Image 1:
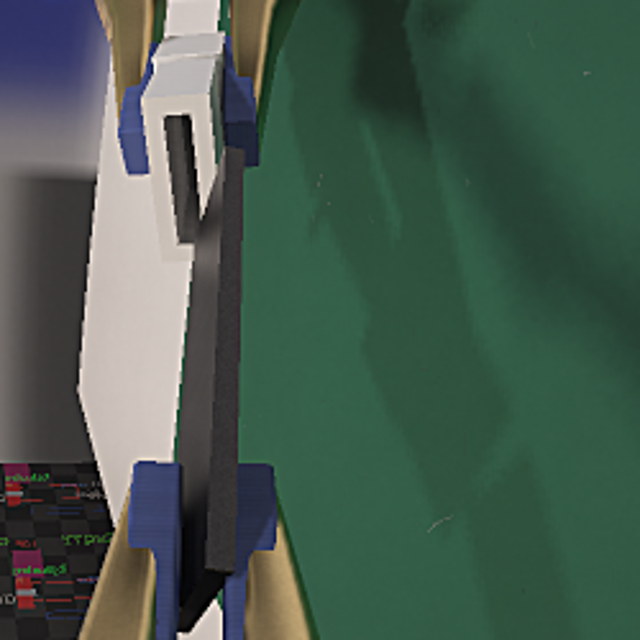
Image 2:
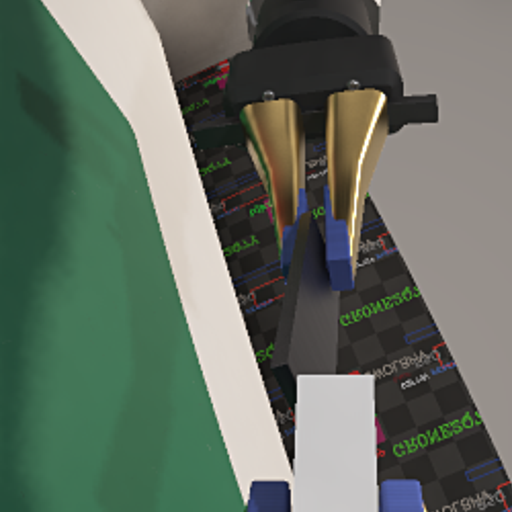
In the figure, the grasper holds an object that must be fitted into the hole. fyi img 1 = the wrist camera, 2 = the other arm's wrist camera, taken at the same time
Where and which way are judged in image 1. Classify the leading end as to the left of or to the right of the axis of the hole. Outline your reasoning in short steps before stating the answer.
Leading end at (217, 198), hole at (184, 181)
Gap along the axis ≈ 4.5 mm
Pushed straight in, it lands at (218, 190)
Its miss has a component of 35.3 px to the right
Scale that way ≈ 4.84 px/mm
Offset = 35.3 / 4.84 = 7.3 mm
Answer: Right

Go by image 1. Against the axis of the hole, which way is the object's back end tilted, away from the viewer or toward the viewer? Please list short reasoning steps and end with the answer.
If it were straight, the object would be seen about 22° from end-on
It's seen about 41° from end-on
Its back end leans 41 - 22 = 19° away from the viewer, so its leading end points toward the viewer
Answer: Away

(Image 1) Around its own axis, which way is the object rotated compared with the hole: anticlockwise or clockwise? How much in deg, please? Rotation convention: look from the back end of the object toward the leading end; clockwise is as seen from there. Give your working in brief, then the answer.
Across its leading end, its midline runs from (208, 196) to (226, 200)
Matched to the hole, that would run from (208, 198) to (226, 197)
So it's rolled about 19° clockwise
Answer: Clockwise, 19°

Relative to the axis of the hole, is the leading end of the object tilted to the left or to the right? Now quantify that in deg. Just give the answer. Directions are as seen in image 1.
Left, 3°

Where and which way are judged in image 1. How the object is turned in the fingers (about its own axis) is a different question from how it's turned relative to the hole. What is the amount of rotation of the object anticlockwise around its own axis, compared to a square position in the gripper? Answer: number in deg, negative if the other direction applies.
-12

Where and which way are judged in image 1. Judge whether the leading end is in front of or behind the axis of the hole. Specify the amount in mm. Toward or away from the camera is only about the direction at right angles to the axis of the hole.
Behind, 0.8 mm
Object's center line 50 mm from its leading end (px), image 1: (206, 402)
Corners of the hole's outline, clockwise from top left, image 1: (162, 116), (190, 113), (204, 243), (178, 245)
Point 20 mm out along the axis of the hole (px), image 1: (176, 219)
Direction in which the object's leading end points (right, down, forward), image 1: [0.04, -0.83, 0.56]
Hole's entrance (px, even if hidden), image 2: (335, 427)
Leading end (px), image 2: (302, 415)
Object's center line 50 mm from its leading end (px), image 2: (315, 299)
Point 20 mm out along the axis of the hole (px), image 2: (335, 349)
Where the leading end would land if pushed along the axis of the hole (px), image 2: (302, 433)

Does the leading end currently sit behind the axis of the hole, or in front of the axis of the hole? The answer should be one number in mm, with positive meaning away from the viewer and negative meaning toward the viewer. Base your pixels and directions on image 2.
2.7

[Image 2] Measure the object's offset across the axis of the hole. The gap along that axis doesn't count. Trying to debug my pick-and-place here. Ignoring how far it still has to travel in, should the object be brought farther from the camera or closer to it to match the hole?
Closer
